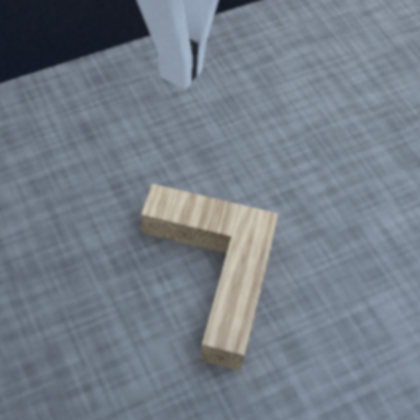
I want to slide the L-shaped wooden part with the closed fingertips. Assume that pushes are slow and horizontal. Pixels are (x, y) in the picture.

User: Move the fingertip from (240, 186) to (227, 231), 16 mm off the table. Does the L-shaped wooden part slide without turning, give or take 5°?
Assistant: Yes.

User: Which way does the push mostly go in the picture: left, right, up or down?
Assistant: down
